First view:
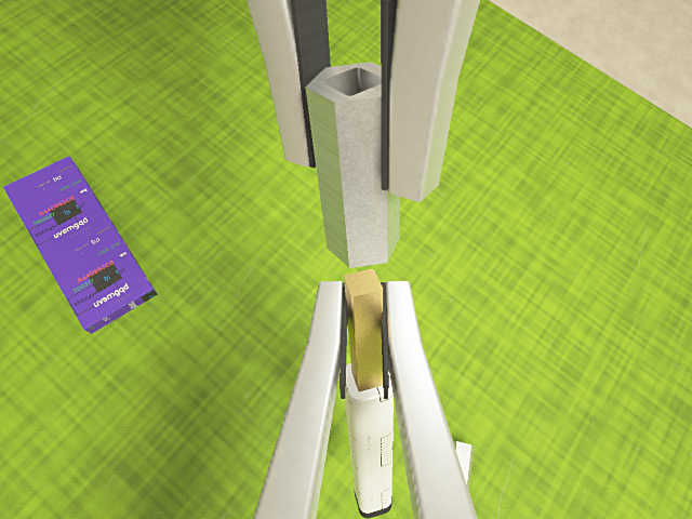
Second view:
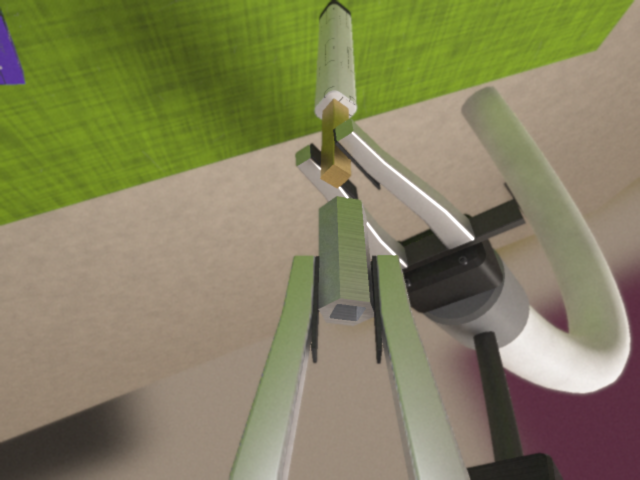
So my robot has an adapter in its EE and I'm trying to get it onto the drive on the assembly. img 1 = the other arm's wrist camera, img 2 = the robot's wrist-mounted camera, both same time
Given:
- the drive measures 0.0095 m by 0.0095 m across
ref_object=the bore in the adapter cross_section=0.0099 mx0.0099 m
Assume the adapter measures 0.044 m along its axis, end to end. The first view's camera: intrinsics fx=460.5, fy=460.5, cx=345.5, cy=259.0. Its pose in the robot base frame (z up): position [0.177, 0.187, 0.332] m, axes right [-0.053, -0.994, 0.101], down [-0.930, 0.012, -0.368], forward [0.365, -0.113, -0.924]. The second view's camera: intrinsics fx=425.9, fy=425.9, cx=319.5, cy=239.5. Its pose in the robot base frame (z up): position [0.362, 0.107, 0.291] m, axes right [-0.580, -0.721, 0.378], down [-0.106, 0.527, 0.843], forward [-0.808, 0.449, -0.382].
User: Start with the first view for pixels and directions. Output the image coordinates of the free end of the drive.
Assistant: [362, 282]

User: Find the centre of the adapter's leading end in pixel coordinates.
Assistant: [363, 244]

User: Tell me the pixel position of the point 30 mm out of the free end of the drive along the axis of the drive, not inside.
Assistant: [358, 197]

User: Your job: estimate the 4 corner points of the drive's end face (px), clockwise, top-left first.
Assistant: [343, 275], [373, 268], [383, 289], [351, 297]

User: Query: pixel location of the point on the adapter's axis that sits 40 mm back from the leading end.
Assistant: [354, 98]

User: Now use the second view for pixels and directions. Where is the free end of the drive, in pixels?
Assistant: [335, 176]

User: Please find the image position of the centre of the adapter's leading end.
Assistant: [342, 212]

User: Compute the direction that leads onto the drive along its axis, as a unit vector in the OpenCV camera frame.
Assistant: [0.02, -0.76, 0.65]

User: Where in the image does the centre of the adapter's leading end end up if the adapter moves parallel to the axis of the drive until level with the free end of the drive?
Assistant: [342, 181]

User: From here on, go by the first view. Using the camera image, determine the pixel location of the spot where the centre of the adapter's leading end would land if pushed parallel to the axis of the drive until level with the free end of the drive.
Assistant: [365, 291]

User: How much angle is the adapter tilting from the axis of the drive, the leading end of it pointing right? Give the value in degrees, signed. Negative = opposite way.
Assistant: 1

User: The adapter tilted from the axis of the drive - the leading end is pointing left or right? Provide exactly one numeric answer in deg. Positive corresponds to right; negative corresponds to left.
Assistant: 1

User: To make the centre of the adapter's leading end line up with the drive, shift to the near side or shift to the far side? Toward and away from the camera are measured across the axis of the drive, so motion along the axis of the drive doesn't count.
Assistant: far side

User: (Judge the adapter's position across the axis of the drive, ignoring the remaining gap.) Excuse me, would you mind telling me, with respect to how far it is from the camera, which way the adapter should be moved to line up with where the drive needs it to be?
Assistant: Farther from the camera

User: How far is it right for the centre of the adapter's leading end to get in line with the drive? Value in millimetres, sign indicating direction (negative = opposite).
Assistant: -0.6

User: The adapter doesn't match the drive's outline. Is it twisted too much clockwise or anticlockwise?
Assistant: anticlockwise

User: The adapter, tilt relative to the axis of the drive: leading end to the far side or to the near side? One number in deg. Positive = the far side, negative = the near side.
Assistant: 3
